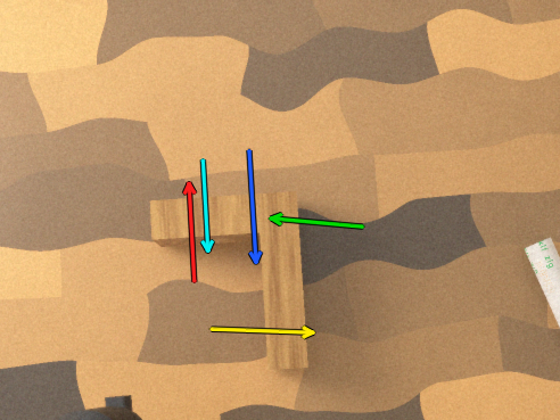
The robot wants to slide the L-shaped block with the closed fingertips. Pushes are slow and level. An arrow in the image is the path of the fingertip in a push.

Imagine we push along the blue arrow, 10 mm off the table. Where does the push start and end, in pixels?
From [249, 151] to [256, 262]

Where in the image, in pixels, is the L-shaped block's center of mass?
[254, 259]

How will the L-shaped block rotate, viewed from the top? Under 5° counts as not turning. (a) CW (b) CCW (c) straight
c
